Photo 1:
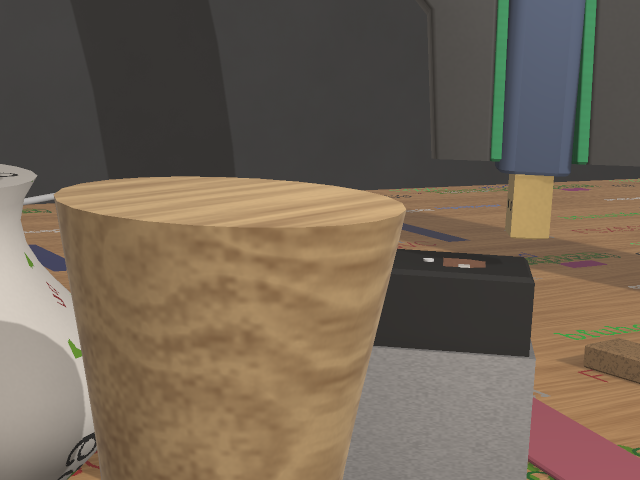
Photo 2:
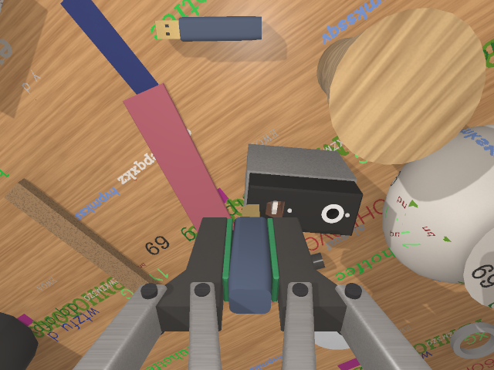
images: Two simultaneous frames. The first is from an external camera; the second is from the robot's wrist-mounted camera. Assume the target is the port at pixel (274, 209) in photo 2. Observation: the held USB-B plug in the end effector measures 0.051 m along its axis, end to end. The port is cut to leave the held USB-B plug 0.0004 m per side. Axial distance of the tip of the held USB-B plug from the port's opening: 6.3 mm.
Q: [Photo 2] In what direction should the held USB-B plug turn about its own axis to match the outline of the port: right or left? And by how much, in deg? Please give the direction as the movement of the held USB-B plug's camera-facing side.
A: right, 5°

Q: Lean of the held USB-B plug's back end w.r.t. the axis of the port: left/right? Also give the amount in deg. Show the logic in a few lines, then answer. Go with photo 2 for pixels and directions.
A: Tip at [250, 211]
50 mm back along its center line: [249, 298]
If it were straight, that would be at [250, 299]
The difference has a component of 0.4 px left
At about 3.37 px/mm, that's 0.4 / 3.37 = 0.1 mm
Its back end leans asin(0.1 / 50) = 0° that way
Answer: 0°

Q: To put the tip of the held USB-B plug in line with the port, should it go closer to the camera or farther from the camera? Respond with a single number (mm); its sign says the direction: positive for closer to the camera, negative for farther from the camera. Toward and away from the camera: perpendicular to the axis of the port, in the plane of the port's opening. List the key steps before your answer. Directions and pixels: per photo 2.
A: Photo 2: tip at [250, 211], port at [274, 209]
Photo 1: tip at [526, 235], port at [464, 263]
Let g be the gap along the axis, d the offset away from photo 2's camera, and s the offset to the right in photo 2
s ≈ -10.9 mm
In photo 2 it looks -0.2 mm out along the axis: 0.51 g + 0.86 d + 0.06 s = -0.2
In photo 1 it looks 6.0 mm out along the axis: 0.98 g + 0.18 d - 0.03 s = 6.0
Solving: g = 6.4 mm, d = -3.3 mm
Answer: -3.3
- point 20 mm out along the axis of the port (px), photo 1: [471, 158]
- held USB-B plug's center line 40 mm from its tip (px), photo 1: [544, 19]
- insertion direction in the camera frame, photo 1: [-0.05, 0.98, 0.17]
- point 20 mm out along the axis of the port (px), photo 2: [278, 234]
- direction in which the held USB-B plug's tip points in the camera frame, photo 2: [0.02, -0.44, 0.90]
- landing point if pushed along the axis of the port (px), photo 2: [250, 204]
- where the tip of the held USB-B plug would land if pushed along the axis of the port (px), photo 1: [524, 268]
